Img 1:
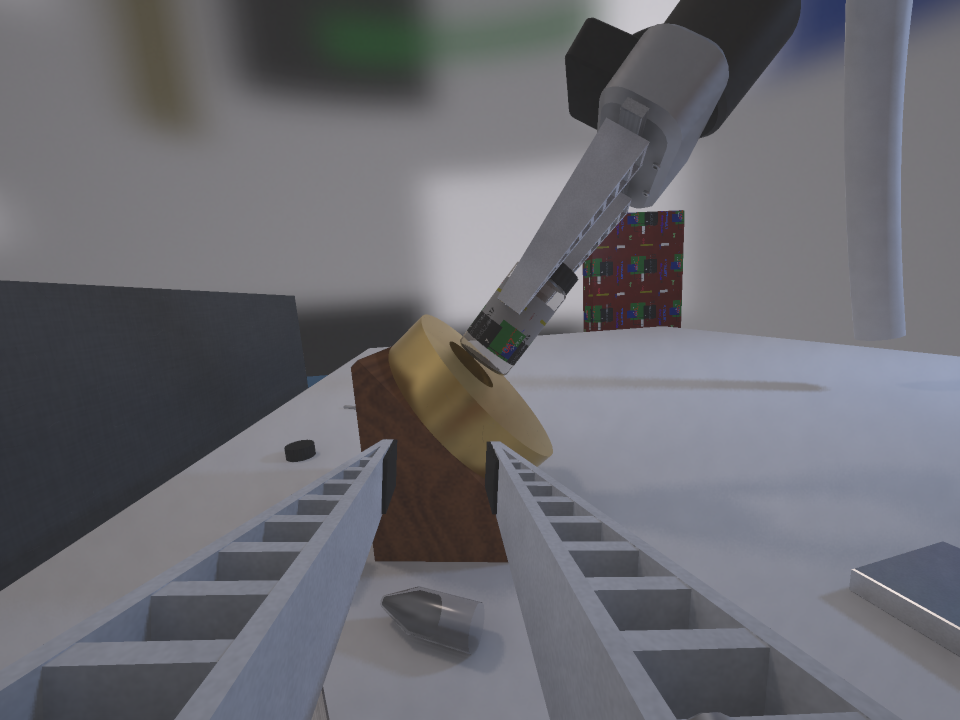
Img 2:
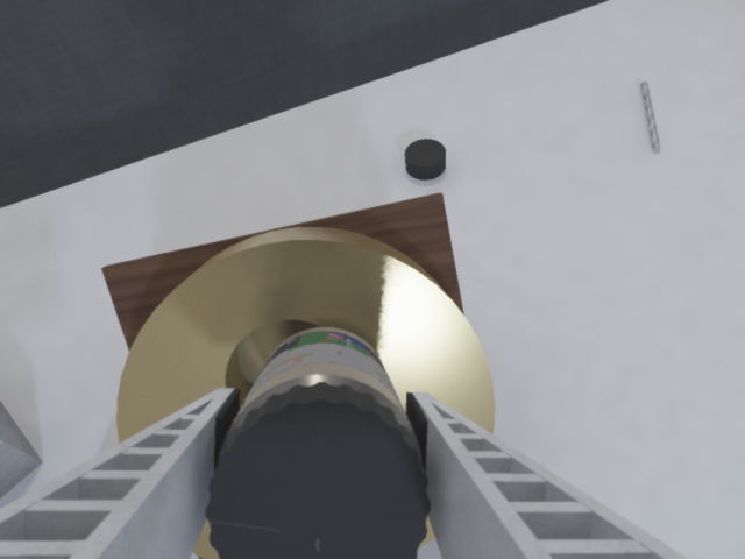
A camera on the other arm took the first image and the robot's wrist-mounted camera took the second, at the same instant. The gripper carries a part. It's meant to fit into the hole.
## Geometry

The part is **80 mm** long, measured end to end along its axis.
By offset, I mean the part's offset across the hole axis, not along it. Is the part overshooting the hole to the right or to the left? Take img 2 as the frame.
right

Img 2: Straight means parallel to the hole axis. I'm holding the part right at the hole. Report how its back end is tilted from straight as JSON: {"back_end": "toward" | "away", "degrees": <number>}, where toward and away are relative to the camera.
{"back_end": "toward", "degrees": 10}
